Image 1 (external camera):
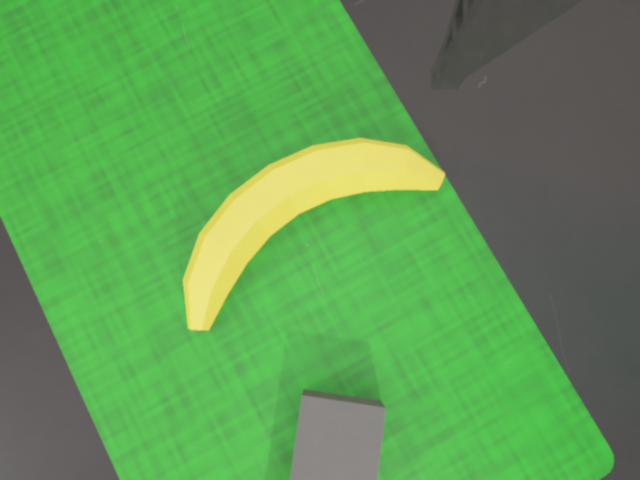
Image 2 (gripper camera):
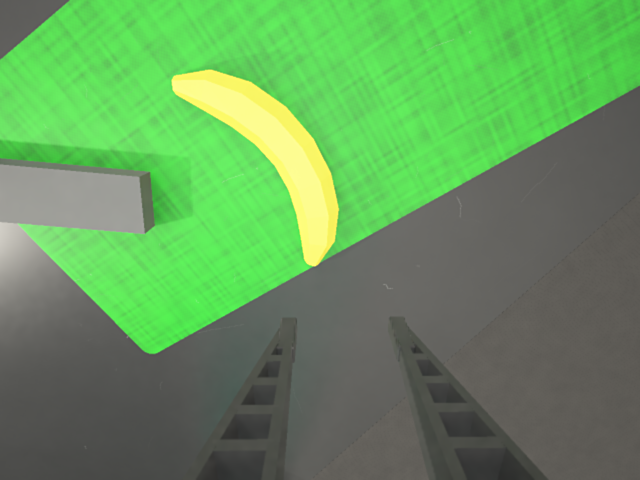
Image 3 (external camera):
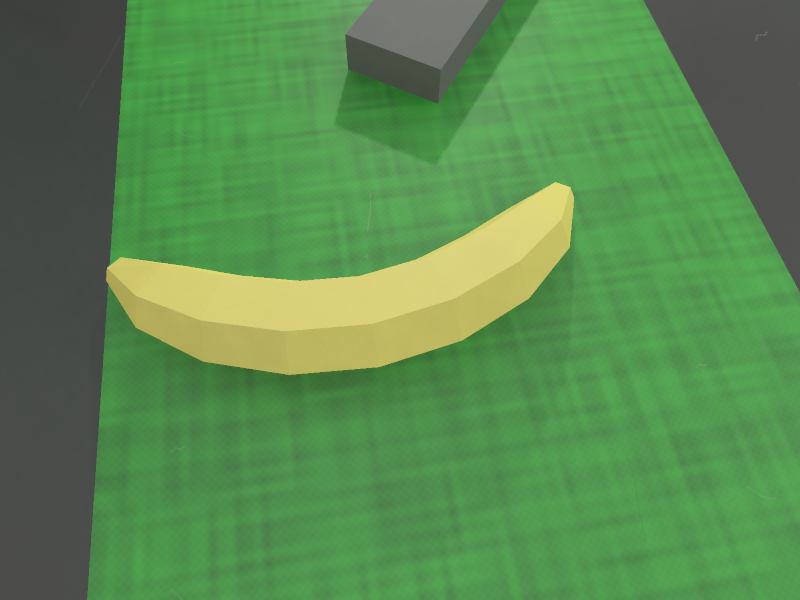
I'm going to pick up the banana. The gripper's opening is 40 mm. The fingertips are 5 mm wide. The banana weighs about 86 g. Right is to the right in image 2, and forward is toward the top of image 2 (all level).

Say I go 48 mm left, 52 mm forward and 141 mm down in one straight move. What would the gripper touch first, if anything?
The banana
